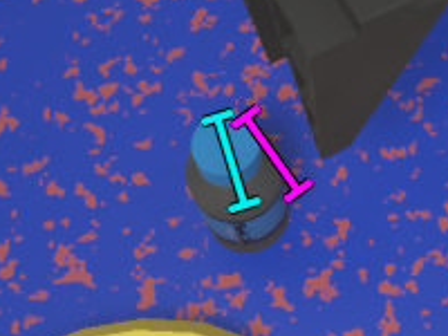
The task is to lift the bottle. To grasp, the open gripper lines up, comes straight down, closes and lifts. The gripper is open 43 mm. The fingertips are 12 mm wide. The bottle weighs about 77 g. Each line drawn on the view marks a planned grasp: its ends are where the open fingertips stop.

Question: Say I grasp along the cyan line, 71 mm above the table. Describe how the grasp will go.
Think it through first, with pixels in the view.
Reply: Open fingertips: (217, 117) and (244, 205)
Way in: clear.
The fingers overlap it by 18 mm from their tips.
Width at the pads: 31 mm
Once gripped, the pads press on it about 30° from head-on.
Weight: about 77 g
Center of mass: (240, 185), 0 mm horizontally from the middle of where it's gripped
The pads can hold that.
Answer: It's held firmly, and lifts cleanly.
